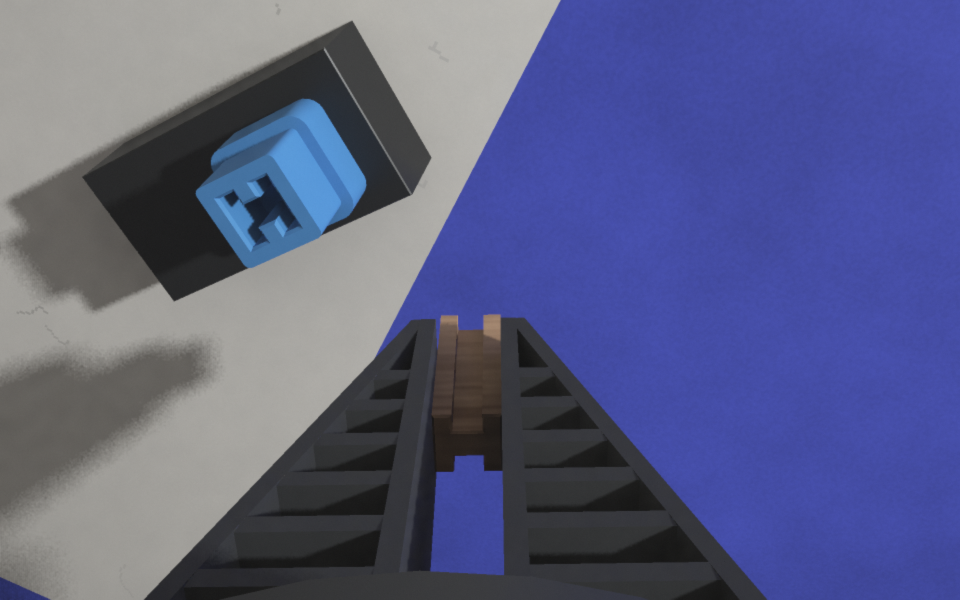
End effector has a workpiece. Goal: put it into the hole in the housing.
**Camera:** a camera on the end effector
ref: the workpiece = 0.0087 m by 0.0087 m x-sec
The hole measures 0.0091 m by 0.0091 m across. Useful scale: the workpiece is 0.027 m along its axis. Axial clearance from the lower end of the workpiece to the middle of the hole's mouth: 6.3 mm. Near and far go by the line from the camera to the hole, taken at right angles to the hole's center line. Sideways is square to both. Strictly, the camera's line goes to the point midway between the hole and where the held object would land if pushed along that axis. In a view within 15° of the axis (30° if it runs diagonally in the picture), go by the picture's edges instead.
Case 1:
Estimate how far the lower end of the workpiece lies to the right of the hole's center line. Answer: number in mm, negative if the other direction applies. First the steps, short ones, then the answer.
Tip at (471, 340), hole at (258, 213)
Gap along the axis ≈ 6.3 mm
Pushed straight in, it lands at (478, 318)
Its miss has a component of 243.3 px to the right
Scale that way ≈ 6.59 px/mm
Offset = 243.3 / 6.59 = 36.9 mm
Answer: 36.9
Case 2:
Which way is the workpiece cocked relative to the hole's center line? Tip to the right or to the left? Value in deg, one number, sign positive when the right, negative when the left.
-6
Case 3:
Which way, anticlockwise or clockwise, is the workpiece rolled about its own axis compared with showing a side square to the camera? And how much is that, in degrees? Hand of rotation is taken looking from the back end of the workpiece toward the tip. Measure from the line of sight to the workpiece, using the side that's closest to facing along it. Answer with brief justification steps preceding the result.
Across its tip, its midline runs from (442, 340) to (500, 339)
Square to the camera, that would run from (442, 339) to (500, 341)
So it's rolled about 4° anticlockwise
Answer: 4° anticlockwise
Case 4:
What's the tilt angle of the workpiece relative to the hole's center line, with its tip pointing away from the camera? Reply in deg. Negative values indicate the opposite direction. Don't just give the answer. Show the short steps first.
Tip at (471, 340)
20 mm back along its center line: (468, 415)
If it were straight, that would be at (446, 421)
The difference has a component of 14.5 px nearer to the camera
At about 6.08 px/mm, that's 14.5 / 6.08 = 2.4 mm
Its back end leans asin(2.4 / 20) = 7° that way, so its tip points further from the camera
Answer: 7
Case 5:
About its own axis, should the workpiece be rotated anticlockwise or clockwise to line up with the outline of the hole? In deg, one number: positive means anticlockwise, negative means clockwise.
27
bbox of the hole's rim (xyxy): [221, 179, 295, 246]
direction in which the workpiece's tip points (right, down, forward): [0.01, -0.46, 0.89]
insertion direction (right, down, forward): [0.16, -0.50, 0.85]
